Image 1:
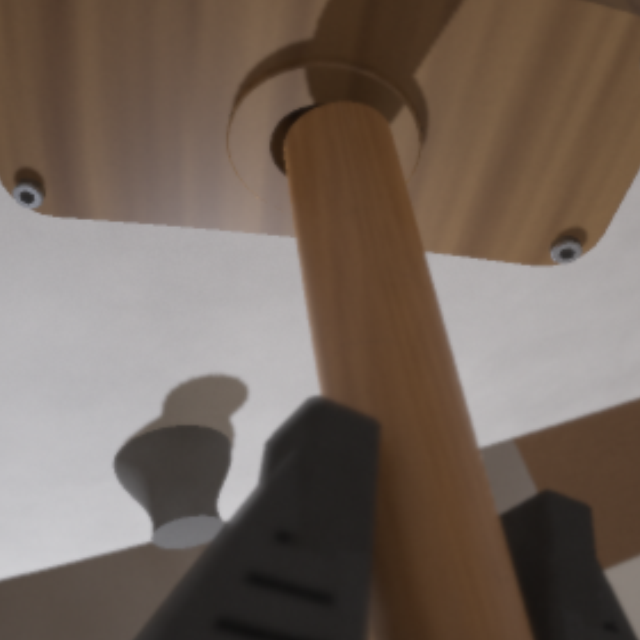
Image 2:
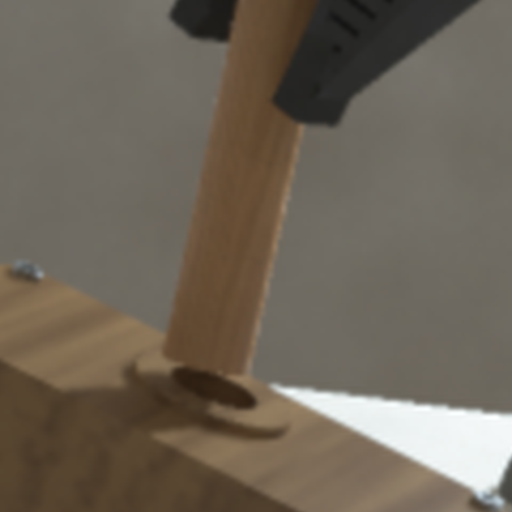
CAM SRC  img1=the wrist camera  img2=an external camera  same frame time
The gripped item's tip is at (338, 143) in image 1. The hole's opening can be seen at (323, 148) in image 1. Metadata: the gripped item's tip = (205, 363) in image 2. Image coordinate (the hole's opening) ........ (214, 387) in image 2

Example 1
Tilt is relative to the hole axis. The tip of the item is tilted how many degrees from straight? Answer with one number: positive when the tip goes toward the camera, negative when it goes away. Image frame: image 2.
+7°
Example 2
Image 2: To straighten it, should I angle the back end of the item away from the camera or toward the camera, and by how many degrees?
Toward the camera, 7 degrees
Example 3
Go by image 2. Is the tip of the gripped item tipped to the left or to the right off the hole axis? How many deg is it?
right, 9°
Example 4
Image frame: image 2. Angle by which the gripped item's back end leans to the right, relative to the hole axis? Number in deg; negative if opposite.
-9
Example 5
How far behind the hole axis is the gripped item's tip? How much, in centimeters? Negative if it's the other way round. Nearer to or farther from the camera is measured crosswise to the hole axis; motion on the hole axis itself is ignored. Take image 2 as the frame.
-0.38
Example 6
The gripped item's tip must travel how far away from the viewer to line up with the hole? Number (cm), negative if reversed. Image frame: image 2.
0.38
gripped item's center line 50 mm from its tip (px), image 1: (419, 513)
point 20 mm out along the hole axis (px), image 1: (314, 249)
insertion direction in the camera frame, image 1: [-0.08, -0.81, 0.58]
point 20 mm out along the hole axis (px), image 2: (258, 276)
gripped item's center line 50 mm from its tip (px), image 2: (272, 55)
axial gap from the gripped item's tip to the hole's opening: 0.44 cm
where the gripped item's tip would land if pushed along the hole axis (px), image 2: (195, 388)
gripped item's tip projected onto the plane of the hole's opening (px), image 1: (339, 124)
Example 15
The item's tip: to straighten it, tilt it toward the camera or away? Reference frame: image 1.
Away, by 5°.
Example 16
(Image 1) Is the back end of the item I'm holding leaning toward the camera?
No.
